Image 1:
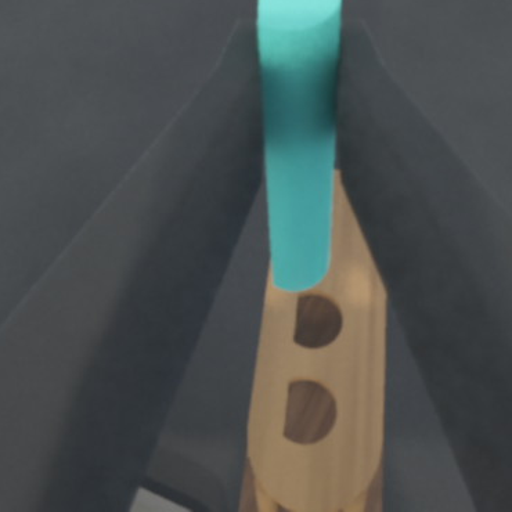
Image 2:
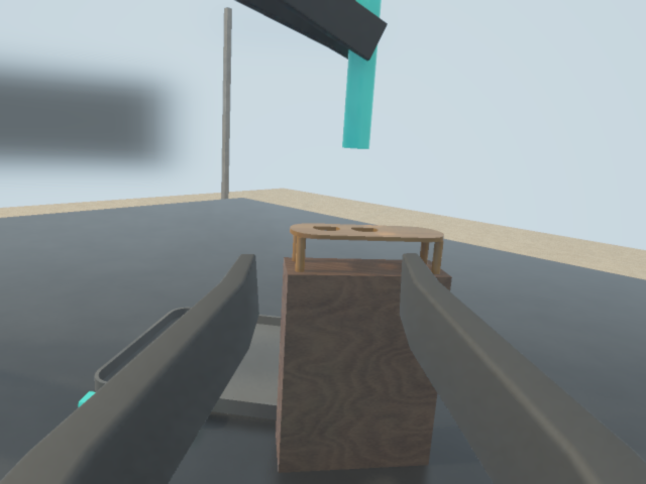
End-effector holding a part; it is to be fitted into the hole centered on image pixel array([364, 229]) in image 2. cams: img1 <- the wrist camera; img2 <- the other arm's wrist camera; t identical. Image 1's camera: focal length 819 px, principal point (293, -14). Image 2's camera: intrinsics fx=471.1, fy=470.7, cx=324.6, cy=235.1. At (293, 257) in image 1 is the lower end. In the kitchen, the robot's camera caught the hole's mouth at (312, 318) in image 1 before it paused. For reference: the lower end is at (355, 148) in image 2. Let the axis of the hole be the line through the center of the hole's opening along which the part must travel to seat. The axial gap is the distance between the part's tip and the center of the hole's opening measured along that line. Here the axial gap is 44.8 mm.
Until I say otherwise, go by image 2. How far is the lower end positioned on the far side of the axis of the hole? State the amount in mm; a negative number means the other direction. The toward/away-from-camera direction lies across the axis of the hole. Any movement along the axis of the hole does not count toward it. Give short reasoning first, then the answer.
Image 2: lower end at (355, 148), hole at (364, 229)
Image 1: lower end at (293, 257), hole at (312, 318)
Let g be the gap along the axis, d the offset away from image 2's camera, and s the offset to the right in image 2
s ≈ -8.6 mm
In image 2 it looks 44.3 mm out along the axis: 0.98 g + 0.2 d = 44.3
In image 1 it looks -4.2 mm across the axis (right is positive): -0.95 d + 0.3 s = -4.2
Solving: g = 44.9 mm, d = 1.7 mm
Answer: 1.7
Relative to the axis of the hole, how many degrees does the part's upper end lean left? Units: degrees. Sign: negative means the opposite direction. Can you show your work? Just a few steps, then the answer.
Lower end at (355, 148)
50 mm back along its center line: (362, 53)
If it were straight, that would be at (362, 53)
The difference has a component of 0.0 px right
At about 1.88 px/mm, that's 0.0 / 1.88 = 0.0 mm
Its upper end leans asin(0.0 / 50) = 0° that way
Answer: 0
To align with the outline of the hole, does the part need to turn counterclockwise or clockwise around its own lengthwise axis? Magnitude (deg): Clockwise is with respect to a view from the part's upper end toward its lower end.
Clockwise, 6 deg
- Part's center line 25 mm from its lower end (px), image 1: (292, 190)
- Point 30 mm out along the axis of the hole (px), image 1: (313, 259)
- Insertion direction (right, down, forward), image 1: [0.01, 0.73, 0.68]
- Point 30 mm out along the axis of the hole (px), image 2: (368, 176)
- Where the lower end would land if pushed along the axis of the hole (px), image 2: (349, 227)
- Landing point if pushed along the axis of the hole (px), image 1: (295, 348)
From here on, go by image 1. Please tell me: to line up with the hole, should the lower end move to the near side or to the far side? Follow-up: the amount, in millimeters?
Far side, 7.5 mm
